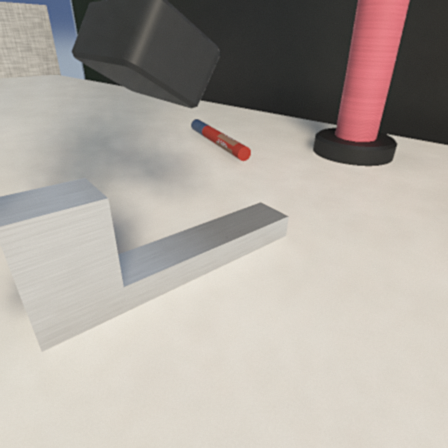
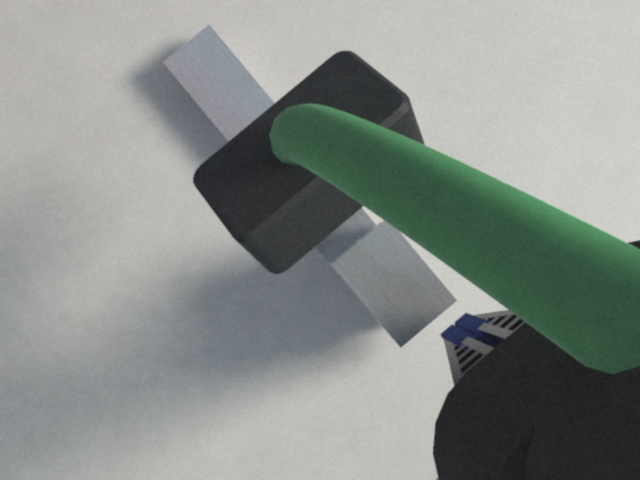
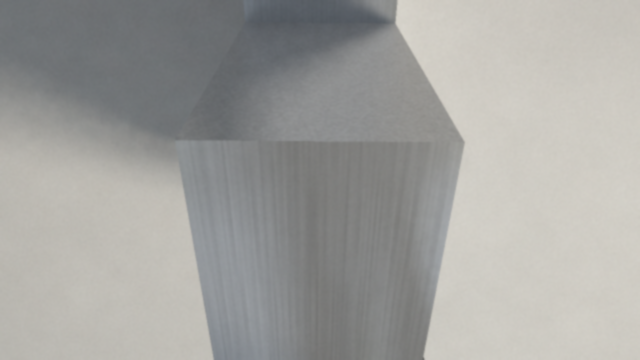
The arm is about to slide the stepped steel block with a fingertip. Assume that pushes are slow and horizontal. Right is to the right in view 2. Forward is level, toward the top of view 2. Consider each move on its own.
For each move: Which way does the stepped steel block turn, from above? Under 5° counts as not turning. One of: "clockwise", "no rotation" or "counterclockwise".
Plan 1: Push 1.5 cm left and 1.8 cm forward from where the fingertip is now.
no rotation
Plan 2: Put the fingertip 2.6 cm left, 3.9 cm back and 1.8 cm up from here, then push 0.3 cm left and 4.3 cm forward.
no rotation
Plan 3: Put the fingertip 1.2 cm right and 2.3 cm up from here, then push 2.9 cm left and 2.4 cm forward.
no rotation
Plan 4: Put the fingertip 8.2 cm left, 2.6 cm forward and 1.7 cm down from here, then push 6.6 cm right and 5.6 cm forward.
clockwise
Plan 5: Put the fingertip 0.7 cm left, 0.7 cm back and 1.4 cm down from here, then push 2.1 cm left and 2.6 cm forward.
no rotation
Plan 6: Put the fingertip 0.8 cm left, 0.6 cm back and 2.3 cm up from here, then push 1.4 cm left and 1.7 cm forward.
no rotation
